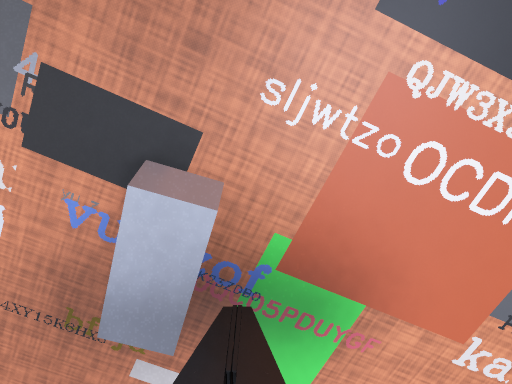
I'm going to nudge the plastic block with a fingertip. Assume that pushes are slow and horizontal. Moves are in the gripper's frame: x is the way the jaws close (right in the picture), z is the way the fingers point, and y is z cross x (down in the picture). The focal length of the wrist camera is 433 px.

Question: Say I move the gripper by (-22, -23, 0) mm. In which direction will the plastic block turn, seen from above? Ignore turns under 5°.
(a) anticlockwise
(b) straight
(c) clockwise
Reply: b
